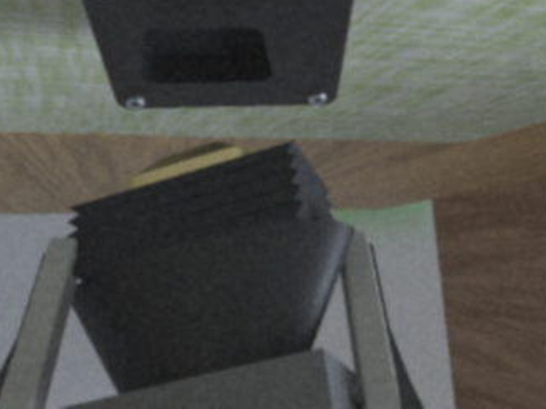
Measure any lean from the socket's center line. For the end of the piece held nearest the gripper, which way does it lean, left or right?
right
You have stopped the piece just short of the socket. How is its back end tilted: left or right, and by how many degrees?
Right, 5°
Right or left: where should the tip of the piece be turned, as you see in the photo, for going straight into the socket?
right
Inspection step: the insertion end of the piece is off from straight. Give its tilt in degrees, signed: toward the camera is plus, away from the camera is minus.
-4°
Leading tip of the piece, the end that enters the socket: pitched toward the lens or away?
Away
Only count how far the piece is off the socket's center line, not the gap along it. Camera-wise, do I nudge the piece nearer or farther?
nearer
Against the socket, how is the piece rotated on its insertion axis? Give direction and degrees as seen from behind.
Anticlockwise 21°
